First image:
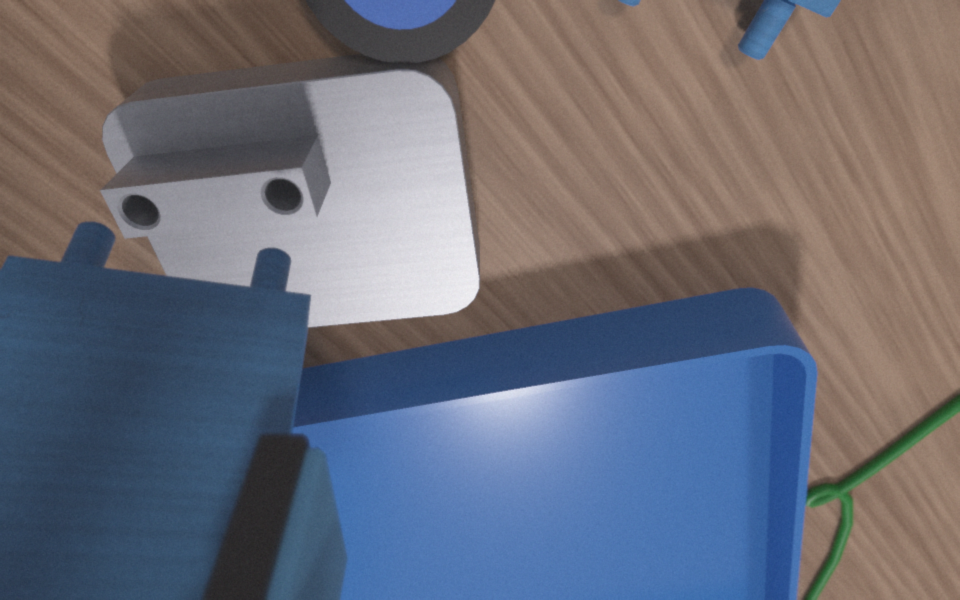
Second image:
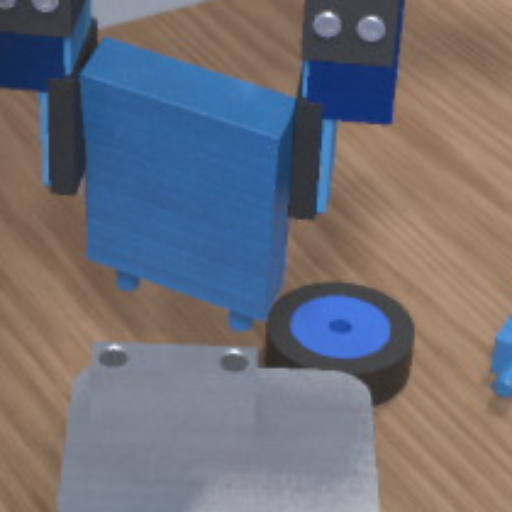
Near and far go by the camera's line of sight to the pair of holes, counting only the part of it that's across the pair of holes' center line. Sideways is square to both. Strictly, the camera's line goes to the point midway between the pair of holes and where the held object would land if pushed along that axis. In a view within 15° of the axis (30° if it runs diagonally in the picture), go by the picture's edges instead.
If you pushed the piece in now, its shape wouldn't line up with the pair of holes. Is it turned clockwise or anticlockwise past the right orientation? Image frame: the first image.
It's turned clockwise past it.
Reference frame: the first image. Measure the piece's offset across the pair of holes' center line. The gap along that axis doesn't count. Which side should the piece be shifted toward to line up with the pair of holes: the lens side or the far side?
the far side
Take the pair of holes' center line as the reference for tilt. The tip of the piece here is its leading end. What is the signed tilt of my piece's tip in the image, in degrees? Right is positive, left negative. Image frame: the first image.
-12°
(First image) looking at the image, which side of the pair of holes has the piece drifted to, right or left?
right
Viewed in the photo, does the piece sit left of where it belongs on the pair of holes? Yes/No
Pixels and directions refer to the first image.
No
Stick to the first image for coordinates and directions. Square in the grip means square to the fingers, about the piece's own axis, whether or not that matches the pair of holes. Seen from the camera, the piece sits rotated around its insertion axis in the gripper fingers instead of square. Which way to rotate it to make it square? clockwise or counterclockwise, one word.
counterclockwise
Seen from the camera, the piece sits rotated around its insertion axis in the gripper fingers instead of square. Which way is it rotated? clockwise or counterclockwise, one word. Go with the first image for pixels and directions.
clockwise
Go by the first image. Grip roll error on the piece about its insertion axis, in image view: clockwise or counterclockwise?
clockwise
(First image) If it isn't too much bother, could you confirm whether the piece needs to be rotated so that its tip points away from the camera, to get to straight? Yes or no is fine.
Yes
